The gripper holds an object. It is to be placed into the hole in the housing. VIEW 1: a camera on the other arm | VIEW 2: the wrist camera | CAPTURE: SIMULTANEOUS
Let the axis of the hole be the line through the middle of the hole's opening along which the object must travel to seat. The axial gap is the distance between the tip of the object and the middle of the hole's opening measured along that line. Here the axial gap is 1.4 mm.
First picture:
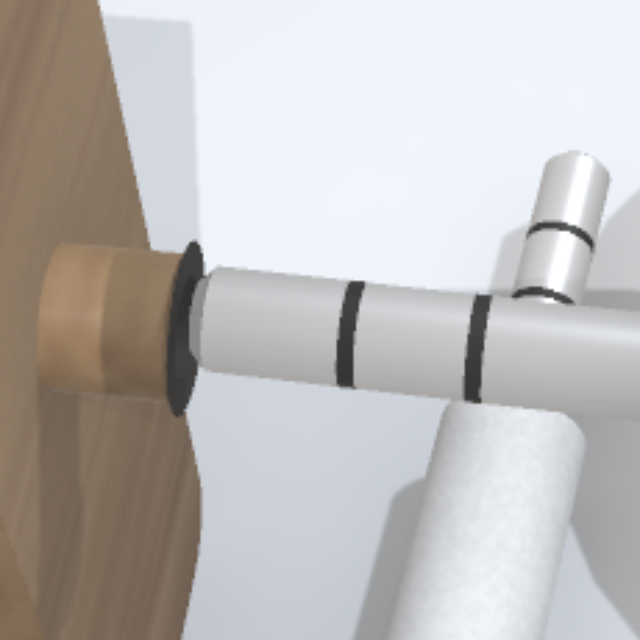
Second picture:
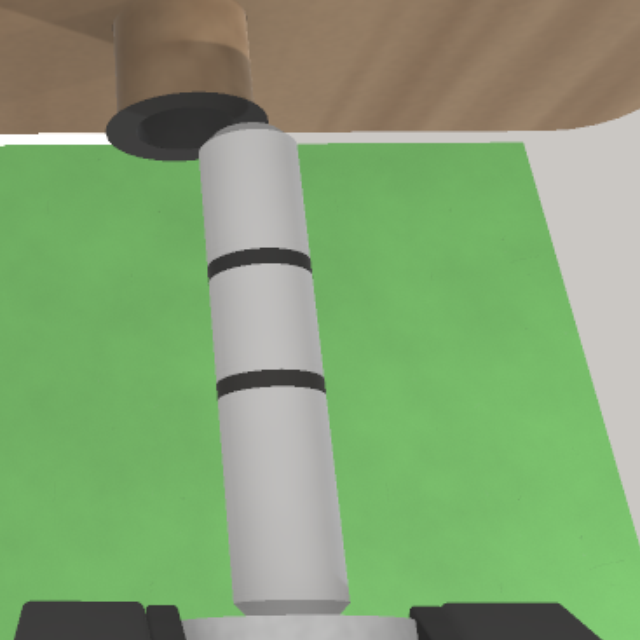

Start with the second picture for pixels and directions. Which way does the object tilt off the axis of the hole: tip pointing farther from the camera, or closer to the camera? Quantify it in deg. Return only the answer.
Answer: Farther, 1°
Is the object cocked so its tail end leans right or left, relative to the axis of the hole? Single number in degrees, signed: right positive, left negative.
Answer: 0
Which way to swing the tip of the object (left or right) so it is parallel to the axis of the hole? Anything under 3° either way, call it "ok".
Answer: ok
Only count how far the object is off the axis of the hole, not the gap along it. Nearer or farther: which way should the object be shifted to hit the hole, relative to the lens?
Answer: Farther
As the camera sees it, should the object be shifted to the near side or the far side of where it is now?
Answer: the far side
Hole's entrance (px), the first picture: (186, 328)
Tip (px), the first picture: (197, 317)
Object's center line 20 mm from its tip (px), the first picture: (530, 354)
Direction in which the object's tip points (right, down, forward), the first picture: [-0.99, -0.10, 0.12]
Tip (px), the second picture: (246, 137)
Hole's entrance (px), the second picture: (186, 128)
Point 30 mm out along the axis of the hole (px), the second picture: (218, 597)
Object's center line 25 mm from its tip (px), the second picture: (284, 528)
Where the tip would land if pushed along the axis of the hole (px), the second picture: (244, 118)
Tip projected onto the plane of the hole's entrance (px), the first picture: (174, 314)
